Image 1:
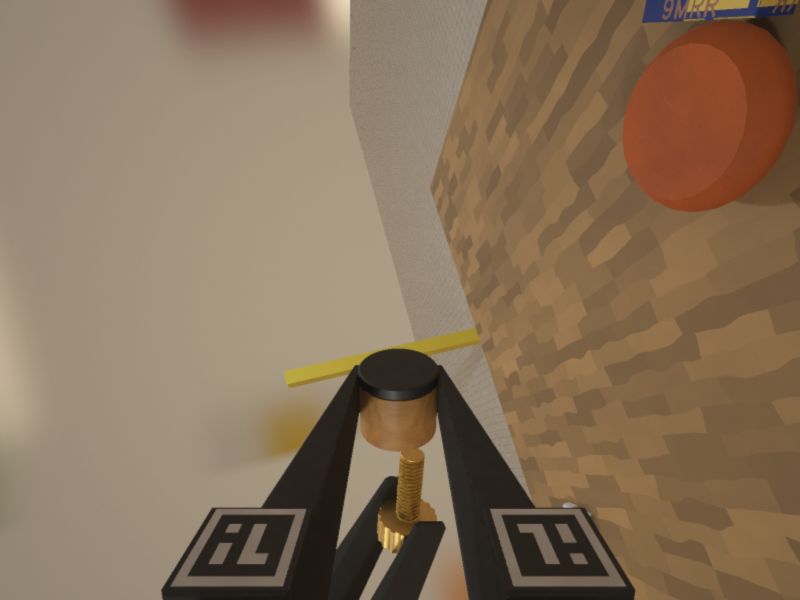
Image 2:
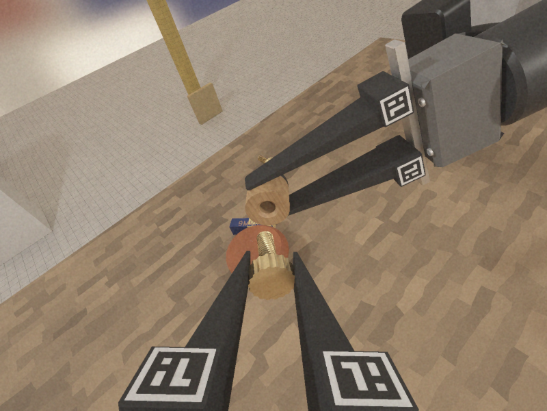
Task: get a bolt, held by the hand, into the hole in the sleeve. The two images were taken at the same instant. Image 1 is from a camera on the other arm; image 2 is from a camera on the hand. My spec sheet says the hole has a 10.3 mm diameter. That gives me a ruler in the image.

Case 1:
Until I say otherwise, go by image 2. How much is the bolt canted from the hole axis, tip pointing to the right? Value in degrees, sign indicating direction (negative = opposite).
-7
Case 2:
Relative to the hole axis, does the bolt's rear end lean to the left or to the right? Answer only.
Right
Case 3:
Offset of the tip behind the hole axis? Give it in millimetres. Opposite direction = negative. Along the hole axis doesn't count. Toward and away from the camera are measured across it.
7.0
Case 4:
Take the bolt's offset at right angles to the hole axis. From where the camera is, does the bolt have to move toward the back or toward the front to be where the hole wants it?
front
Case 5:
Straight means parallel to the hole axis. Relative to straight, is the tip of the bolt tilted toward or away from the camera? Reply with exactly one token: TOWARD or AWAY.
AWAY
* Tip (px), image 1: (412, 453)
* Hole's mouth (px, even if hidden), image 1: (398, 425)
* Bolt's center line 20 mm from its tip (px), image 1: (409, 498)
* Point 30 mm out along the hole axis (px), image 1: (398, 487)
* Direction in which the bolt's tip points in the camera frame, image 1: [0.06, -0.98, -0.21]
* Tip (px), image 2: (264, 237)
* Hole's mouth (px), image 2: (267, 209)
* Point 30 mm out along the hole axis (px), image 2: (266, 245)
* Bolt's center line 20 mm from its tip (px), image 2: (268, 260)
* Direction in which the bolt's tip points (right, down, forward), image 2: [-0.13, -0.55, 0.83]
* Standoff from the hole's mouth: 17.0 mm
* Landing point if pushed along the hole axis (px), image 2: (265, 217)
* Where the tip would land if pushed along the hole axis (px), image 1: (413, 417)
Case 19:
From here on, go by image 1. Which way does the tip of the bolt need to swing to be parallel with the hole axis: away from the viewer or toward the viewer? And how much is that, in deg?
Toward, 10°
